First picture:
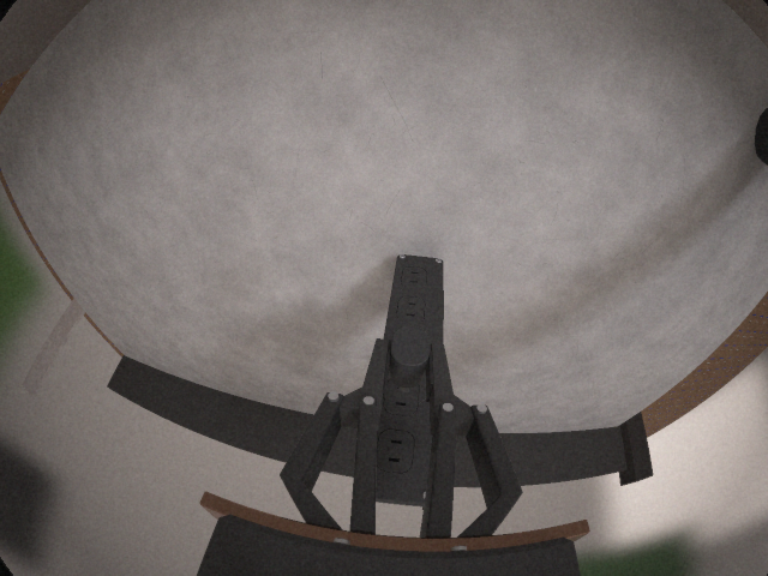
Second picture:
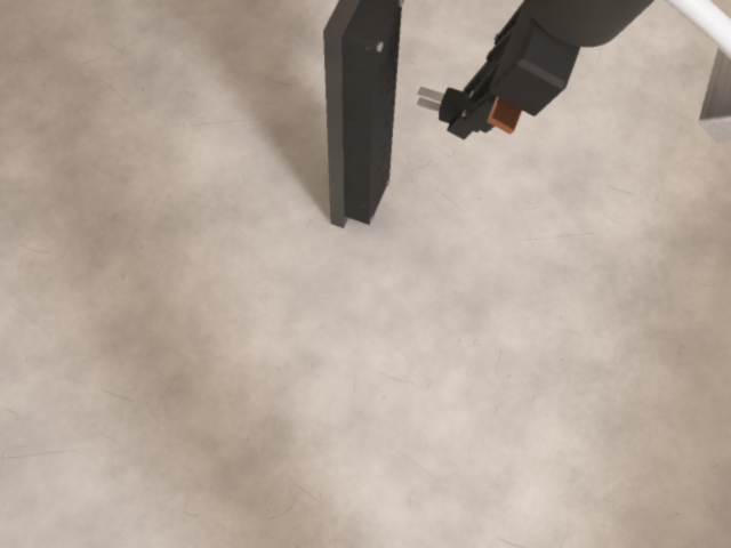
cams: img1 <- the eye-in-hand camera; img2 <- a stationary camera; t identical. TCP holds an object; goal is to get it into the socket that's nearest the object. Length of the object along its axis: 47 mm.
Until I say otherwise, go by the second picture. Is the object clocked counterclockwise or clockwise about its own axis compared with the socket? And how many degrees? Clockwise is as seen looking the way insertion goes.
Counterclockwise, 2°

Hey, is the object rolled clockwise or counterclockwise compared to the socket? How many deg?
Counterclockwise, 2°

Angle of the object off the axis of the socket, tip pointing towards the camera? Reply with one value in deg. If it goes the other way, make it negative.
-1

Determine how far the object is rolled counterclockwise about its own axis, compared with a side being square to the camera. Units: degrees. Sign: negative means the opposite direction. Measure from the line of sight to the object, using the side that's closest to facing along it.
-34
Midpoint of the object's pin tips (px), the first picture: (404, 382)
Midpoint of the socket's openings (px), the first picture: (401, 395)
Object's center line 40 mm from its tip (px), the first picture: (409, 351)
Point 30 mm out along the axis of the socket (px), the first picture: (405, 377)
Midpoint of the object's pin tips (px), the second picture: (418, 95)
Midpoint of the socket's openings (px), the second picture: (388, 85)
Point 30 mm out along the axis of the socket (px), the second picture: (429, 99)
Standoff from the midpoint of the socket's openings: 22.4 mm
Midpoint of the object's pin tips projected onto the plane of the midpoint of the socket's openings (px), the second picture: (388, 85)
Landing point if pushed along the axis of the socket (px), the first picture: (401, 395)
